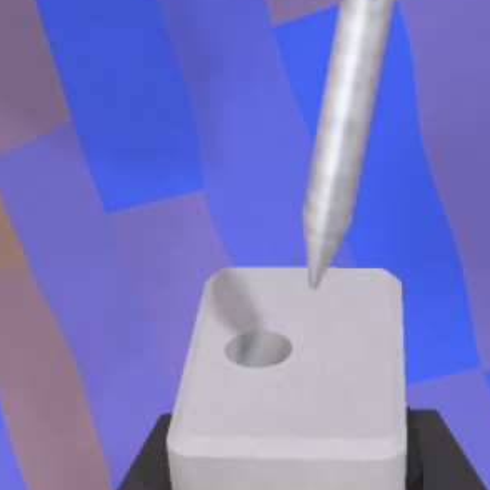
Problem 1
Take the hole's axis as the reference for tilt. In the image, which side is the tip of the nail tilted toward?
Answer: Left
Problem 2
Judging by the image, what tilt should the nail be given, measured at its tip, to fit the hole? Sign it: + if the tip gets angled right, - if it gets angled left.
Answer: 12°
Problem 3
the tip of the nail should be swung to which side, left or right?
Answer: right
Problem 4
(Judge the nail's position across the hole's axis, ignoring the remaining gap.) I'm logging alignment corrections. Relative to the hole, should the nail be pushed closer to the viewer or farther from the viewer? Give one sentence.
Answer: It should be pushed farther from the viewer.
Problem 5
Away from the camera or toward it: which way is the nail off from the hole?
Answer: toward
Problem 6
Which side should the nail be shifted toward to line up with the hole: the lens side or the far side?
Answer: the far side
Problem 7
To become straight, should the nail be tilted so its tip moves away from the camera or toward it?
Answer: It should be tilted so its tip moves away from the camera.
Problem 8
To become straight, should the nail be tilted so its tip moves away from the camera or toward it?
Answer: It should be tilted so its tip moves away from the camera.
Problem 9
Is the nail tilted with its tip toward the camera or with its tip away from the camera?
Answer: It's tilted 13° with its tip toward the camera.
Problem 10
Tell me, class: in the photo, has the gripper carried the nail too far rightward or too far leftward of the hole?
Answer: It has carried it too far rightward.
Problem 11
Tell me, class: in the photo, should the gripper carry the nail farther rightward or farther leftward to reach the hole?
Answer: It should carry it farther leftward.
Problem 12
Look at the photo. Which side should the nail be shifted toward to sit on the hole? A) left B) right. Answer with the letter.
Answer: A
